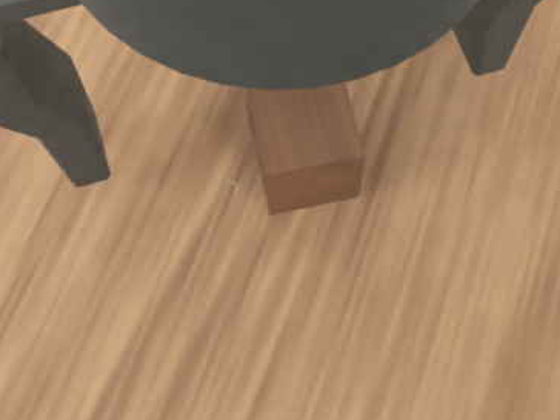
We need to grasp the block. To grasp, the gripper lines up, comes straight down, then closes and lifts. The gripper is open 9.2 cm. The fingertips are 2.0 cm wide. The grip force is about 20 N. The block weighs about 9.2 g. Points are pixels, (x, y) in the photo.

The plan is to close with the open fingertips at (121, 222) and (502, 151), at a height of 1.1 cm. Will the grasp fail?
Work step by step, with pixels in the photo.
Way in: clear.
The fingers overlap it by 1.3 cm from their tips.
Width at the pads: 2.2 cm
Once gripped, the pads press on it head-on.
Weight: about 9.2 g
Center of mass: (302, 135), 1.1 cm horizontally from the middle of where it's gripped
The pads can hold that.
Answer: No.
